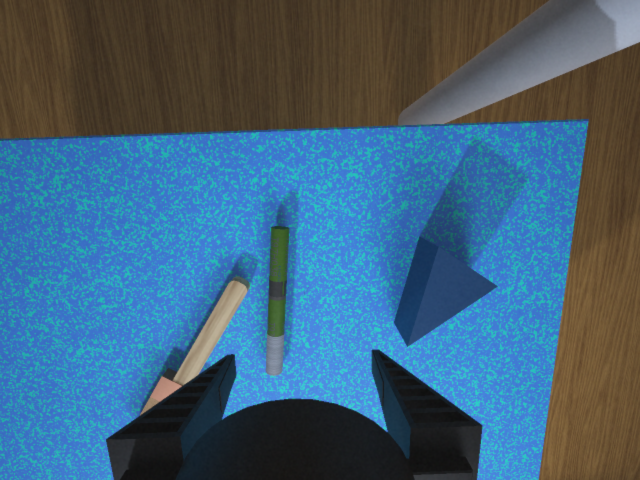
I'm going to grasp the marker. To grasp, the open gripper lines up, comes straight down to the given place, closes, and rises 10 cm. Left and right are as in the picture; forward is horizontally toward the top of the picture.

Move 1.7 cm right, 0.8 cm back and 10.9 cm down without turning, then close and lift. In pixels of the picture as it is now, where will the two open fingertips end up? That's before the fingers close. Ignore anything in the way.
(283, 301) and (366, 298)

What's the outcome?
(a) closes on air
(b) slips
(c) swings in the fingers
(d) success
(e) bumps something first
e

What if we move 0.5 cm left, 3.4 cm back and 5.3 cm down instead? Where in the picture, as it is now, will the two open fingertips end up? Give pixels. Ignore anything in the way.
(249, 362) and (350, 359)

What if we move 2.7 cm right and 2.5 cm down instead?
(287, 340) and (405, 337)

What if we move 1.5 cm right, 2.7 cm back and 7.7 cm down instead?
(278, 337) and (370, 334)

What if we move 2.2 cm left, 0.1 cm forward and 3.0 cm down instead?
(214, 336) and (330, 333)

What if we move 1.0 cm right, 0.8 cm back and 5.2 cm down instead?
(267, 331) and (371, 328)

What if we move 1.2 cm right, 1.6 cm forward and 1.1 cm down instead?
(259, 330) and (389, 326)
